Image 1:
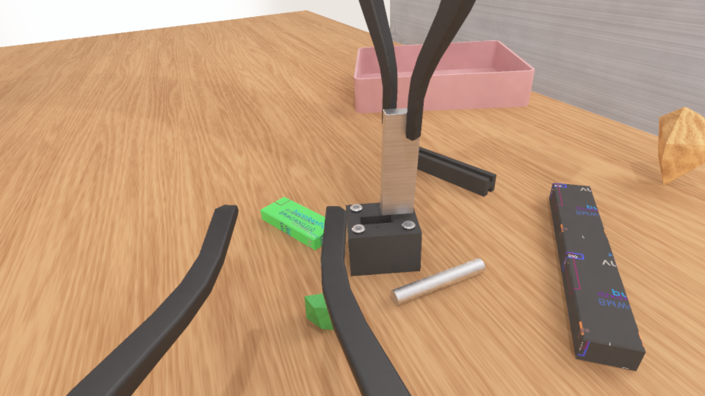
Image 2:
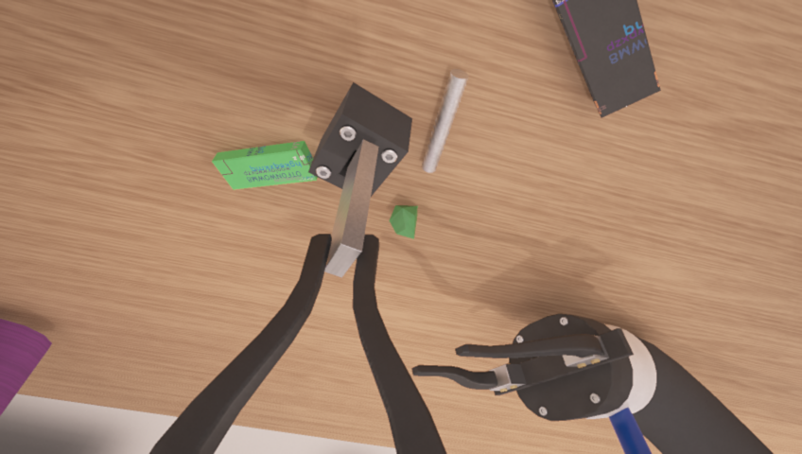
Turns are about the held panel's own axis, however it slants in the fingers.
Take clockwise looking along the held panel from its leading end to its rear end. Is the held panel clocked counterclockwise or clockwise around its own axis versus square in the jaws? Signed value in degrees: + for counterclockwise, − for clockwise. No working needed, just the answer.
30.7
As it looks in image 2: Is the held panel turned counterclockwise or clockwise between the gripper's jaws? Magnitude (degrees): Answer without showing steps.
30.7° clockwise
